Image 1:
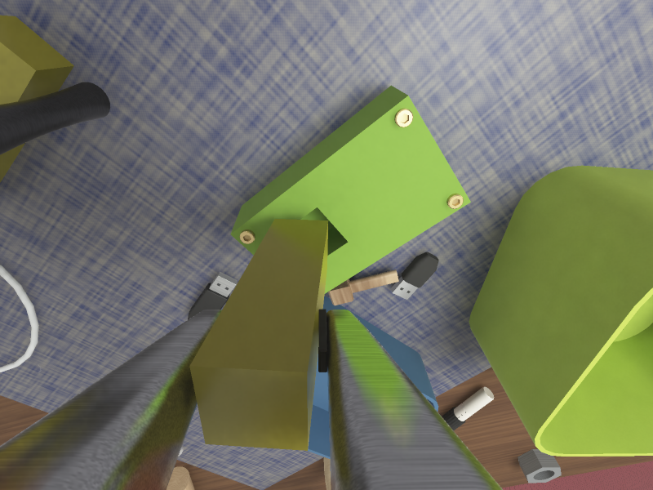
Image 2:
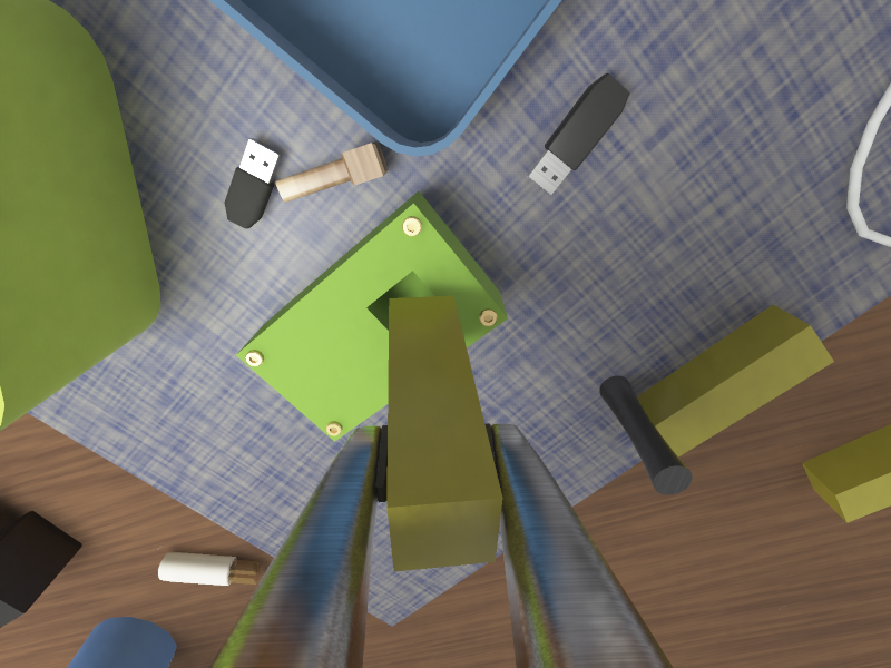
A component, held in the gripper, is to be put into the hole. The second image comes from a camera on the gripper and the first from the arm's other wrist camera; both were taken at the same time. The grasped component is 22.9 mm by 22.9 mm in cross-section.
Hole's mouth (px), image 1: (313, 239)
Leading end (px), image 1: (301, 244)
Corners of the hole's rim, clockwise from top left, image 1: (277, 236), (317, 207), (348, 242), (309, 267)
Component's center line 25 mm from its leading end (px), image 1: (293, 271)
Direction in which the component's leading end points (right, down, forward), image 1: [0.05, -0.41, 0.91]
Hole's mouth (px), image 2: (409, 311)
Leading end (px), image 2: (422, 324)
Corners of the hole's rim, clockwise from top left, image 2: (366, 307), (412, 270), (452, 316), (406, 350)
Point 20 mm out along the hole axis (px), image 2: (405, 334)
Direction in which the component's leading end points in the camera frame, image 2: [-0.10, -0.55, 0.83]
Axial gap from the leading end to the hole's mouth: 7.4 mm
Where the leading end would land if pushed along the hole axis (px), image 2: (423, 316)
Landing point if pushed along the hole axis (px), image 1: (302, 235)
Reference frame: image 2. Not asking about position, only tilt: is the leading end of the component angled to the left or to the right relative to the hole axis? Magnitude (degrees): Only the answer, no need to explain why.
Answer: Left, 7°
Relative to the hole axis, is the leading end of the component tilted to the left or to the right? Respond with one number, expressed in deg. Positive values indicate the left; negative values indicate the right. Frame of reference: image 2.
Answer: 7
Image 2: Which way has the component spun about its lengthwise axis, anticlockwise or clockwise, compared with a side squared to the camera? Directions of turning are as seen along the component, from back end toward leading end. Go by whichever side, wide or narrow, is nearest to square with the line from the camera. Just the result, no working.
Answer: Clockwise
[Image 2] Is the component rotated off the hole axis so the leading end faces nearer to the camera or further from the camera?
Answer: Nearer
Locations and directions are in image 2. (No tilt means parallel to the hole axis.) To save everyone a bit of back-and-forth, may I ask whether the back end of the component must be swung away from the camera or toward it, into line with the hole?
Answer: Toward
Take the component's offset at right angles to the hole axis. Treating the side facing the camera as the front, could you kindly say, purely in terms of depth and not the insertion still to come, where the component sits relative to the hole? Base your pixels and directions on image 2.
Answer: Behind it
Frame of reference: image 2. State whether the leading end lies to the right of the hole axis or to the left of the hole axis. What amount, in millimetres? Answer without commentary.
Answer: Right, 5.4 mm
